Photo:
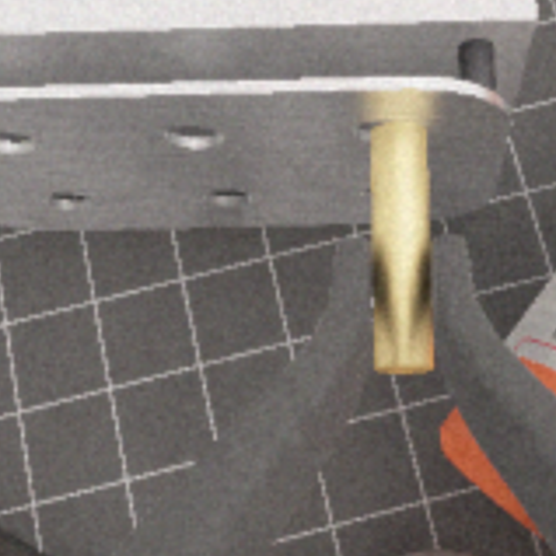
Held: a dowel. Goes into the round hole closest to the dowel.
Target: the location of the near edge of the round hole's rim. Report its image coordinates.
(381, 120)

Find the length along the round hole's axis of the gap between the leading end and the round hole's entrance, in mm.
0.1

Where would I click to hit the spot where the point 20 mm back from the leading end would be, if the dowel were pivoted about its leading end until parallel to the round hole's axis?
(401, 264)

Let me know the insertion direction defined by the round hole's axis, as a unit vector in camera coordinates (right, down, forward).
[-0.02, -0.96, 0.27]

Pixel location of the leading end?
(398, 132)

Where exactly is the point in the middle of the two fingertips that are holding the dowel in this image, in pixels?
(401, 260)

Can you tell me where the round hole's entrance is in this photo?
(382, 132)

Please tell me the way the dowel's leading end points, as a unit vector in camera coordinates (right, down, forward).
[-0.02, -0.96, 0.27]

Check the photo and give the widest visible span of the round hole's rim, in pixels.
57

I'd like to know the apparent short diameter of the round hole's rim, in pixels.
22

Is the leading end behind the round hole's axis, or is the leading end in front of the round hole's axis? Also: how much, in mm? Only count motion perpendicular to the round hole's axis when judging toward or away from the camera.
0.2 mm in front

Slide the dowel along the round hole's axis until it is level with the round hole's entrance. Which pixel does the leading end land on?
(398, 131)

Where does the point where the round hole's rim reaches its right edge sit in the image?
(410, 131)

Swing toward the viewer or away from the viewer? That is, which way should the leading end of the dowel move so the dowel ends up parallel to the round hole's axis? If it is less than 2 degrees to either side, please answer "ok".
ok
